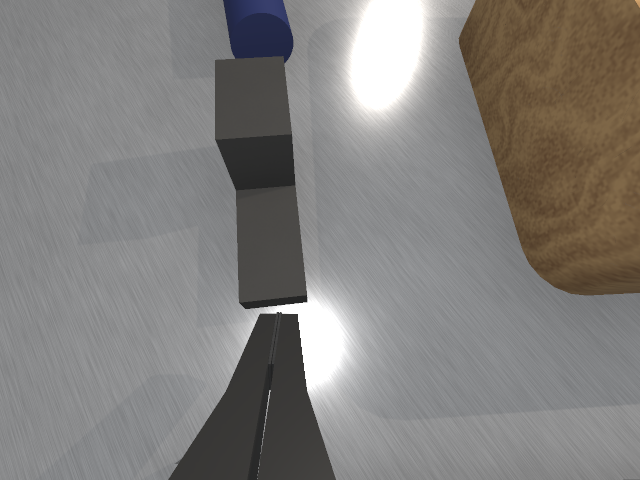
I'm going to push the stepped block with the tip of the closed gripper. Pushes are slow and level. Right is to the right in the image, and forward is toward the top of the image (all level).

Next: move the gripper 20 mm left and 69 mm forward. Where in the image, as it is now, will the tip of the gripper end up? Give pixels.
[240, 158]

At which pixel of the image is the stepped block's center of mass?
[263, 169]

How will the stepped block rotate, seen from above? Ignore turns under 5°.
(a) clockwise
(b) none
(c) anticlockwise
a
